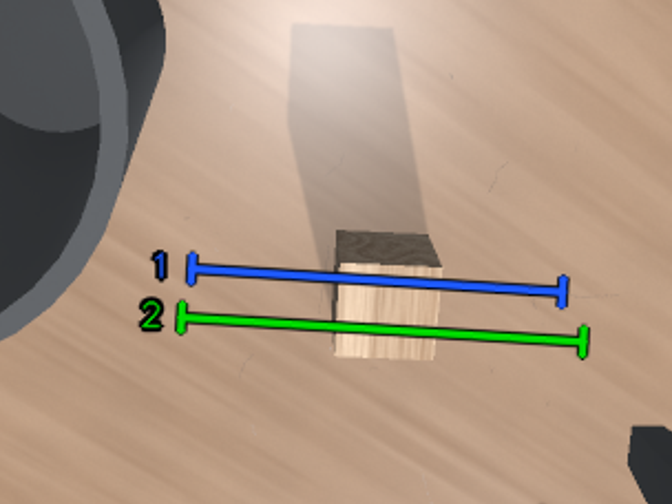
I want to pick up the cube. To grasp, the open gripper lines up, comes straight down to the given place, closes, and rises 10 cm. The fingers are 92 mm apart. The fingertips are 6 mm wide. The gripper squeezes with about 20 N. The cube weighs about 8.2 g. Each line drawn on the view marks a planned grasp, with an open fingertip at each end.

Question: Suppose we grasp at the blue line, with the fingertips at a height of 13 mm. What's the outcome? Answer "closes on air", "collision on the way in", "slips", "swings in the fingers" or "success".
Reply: success
